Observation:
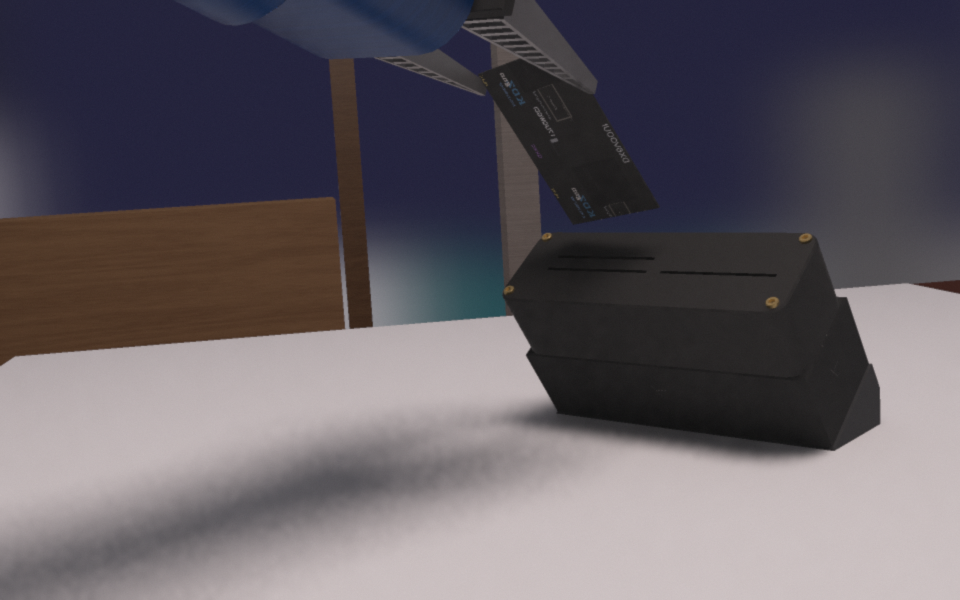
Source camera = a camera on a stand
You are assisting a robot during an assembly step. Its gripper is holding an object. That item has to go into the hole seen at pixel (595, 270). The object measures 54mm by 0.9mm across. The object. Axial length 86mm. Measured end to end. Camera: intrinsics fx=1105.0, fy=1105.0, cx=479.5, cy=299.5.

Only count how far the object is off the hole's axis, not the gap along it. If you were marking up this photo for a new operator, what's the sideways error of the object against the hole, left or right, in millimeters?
Right, 19 mm
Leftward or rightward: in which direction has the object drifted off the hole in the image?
Rightward
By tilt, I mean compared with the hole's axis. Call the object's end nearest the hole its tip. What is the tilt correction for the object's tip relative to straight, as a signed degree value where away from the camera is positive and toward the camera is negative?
+11°
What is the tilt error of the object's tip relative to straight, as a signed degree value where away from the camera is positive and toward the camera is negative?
-11°
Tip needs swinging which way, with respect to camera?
Away from the camera.
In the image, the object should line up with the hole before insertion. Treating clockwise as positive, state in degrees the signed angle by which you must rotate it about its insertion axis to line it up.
-2°
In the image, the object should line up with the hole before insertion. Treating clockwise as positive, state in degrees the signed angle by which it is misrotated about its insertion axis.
+2°
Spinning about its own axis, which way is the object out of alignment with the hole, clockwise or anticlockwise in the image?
It's out clockwise.
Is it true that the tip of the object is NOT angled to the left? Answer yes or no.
yes
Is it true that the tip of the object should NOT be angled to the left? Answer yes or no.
no
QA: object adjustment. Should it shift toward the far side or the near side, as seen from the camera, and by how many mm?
Near side, 13 mm
